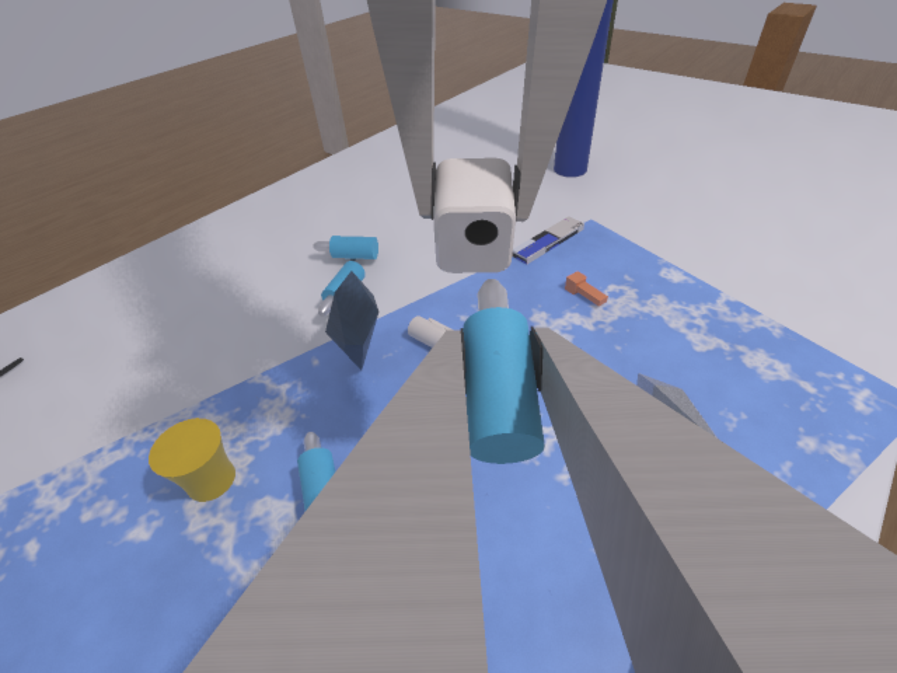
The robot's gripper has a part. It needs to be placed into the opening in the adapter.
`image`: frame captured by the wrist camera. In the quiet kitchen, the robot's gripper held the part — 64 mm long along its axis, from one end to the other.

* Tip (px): (491, 284)
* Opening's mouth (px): (481, 232)
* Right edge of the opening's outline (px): (497, 231)
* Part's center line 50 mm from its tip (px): (502, 405)
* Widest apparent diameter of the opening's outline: 32 px
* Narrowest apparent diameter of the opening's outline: 24 px
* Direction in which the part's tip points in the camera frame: [-0.02, -0.82, 0.58]
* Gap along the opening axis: 19.8 mm
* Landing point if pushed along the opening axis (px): (489, 246)
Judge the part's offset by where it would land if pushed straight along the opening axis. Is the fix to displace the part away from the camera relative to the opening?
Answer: No
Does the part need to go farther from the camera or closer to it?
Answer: Closer to the camera, by 7.1 mm.
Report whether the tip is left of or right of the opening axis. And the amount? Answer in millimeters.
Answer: Right, 2.8 mm
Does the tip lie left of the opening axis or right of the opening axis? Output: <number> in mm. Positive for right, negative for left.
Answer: 2.8
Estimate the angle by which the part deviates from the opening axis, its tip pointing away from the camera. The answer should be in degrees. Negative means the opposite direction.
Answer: -0.2
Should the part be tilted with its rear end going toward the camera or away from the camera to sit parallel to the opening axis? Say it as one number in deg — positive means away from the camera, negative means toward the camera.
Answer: -0.2
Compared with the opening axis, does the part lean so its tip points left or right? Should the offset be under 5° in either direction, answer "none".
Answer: none
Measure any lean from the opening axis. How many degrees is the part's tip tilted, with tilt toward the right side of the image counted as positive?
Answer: -1.8°
